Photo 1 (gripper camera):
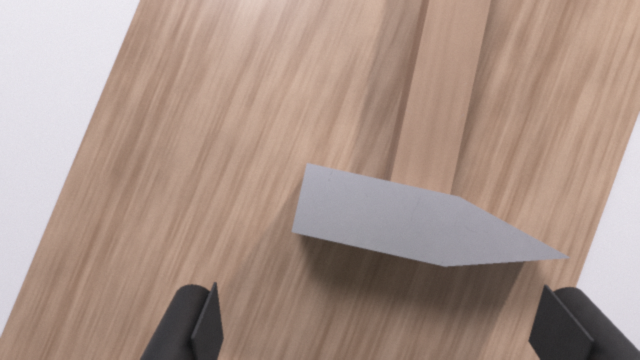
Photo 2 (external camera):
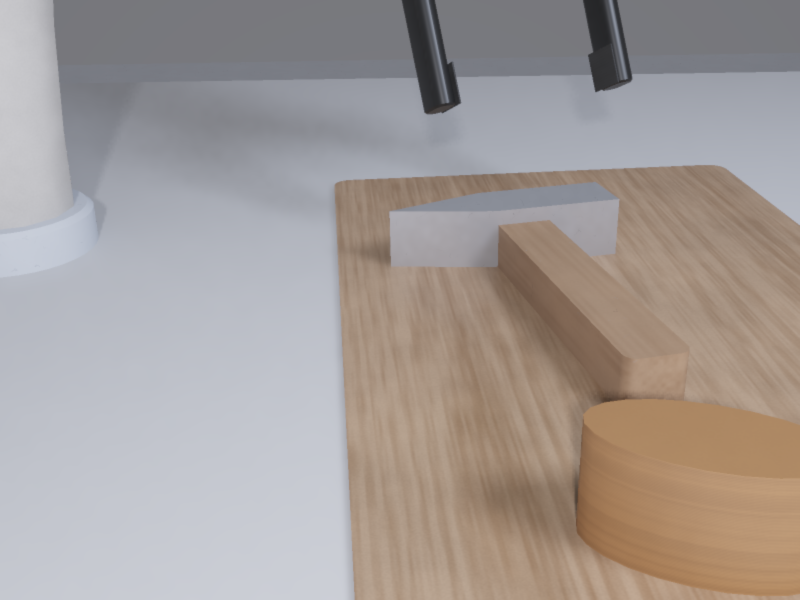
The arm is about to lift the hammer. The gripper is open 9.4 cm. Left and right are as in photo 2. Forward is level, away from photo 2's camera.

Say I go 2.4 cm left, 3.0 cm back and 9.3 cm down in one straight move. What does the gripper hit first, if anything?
The hammer
